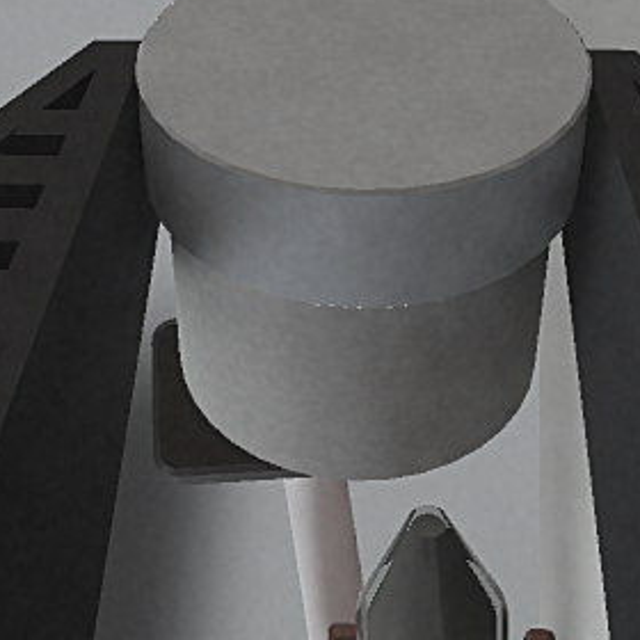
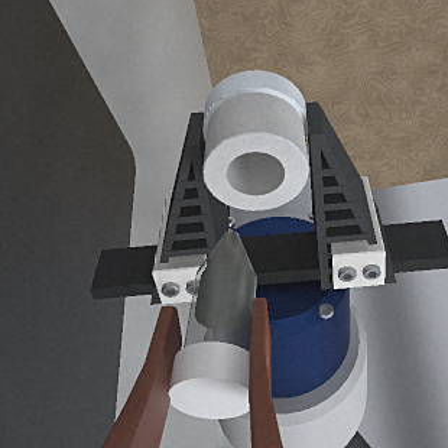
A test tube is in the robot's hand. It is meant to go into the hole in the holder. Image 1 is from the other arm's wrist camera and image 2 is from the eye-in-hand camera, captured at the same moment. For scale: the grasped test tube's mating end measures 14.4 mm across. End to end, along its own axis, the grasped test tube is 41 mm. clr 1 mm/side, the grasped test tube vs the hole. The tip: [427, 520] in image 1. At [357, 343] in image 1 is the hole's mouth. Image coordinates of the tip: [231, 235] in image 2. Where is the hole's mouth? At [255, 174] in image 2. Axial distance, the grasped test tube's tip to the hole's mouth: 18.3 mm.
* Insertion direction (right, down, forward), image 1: [0.00, -0.83, -0.56]
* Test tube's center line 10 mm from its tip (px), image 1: [430, 594]
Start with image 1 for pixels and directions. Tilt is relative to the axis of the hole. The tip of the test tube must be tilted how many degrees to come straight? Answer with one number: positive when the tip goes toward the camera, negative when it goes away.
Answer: +2°
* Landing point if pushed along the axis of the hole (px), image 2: [233, 185]
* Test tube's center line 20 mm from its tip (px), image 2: [223, 305]
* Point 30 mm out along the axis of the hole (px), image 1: [352, 569]
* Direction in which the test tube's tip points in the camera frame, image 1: [-0.07, -0.85, -0.53]
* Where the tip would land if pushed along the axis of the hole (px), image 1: [437, 374]
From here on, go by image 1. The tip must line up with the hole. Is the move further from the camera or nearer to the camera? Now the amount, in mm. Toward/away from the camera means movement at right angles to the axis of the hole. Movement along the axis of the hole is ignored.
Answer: 3 mm further
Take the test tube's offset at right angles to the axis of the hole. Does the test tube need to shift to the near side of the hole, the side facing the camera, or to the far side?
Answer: far
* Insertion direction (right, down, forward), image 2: [-0.05, -0.58, 0.82]
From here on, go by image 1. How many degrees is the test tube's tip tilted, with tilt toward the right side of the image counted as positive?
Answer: -4°
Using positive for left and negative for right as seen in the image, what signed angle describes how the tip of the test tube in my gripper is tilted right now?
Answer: 4°
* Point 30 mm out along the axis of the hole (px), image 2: [256, 261]
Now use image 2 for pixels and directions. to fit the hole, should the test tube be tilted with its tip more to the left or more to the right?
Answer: left
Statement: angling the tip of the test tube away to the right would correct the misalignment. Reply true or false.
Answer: false
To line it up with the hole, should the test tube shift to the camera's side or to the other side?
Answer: the camera's side
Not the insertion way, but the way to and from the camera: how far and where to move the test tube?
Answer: 4 mm closer to the camera
